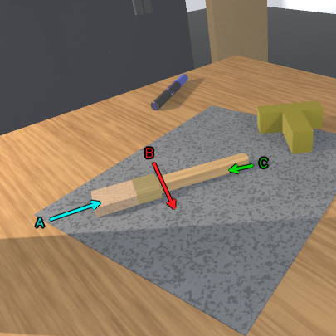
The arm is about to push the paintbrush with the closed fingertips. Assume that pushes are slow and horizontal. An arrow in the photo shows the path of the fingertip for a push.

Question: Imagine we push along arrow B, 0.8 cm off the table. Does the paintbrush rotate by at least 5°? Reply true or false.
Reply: true
